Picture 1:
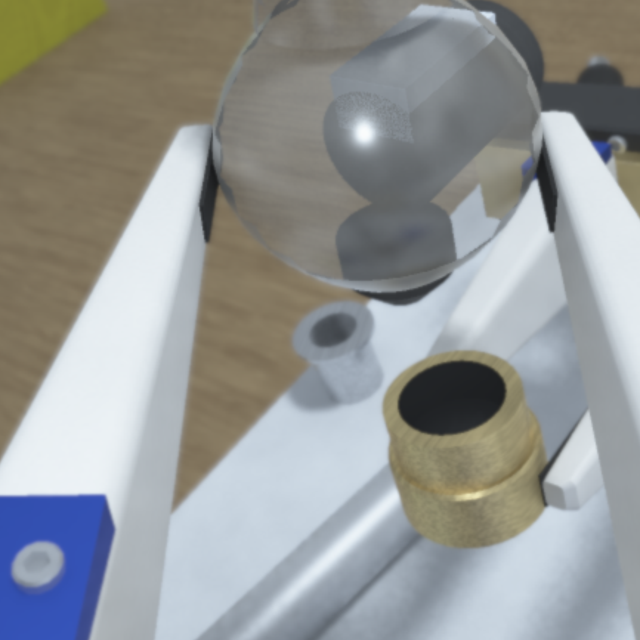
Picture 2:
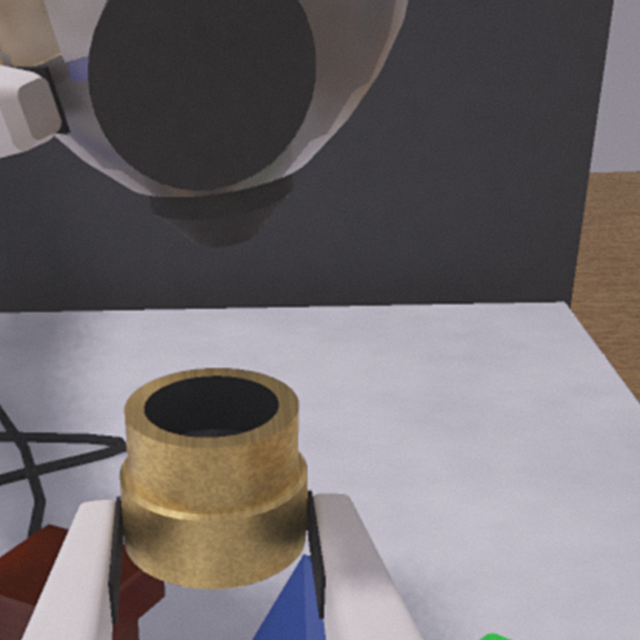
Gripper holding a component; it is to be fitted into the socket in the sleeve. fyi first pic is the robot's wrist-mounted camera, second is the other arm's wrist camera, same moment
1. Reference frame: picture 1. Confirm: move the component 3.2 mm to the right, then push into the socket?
Not yet. Tilt the component's tail end 4° to the left and 4° further from the camera, pivoting on its tip. Then make that move, and guide it straight in.
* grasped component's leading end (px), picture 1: (403, 289)
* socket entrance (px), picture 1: (451, 396)
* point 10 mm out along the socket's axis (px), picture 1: (440, 353)
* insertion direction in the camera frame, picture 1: [0.26, 0.86, 0.45]
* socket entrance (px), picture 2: (211, 405)
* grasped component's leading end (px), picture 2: (225, 235)
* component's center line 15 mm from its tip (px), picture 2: (212, 123)
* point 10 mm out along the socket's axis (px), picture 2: (209, 343)
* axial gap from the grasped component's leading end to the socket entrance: 25.0 mm
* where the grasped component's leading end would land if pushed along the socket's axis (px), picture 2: (228, 398)
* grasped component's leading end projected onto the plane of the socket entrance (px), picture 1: (433, 399)
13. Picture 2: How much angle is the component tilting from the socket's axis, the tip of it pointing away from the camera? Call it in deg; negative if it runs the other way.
0
